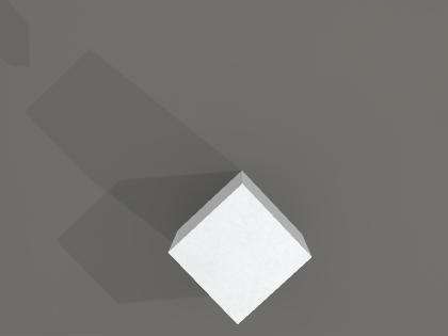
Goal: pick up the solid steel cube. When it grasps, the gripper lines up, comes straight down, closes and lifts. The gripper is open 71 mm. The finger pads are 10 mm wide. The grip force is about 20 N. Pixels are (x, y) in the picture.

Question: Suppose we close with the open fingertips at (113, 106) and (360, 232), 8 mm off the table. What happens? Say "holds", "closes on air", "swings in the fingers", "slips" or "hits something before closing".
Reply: slips
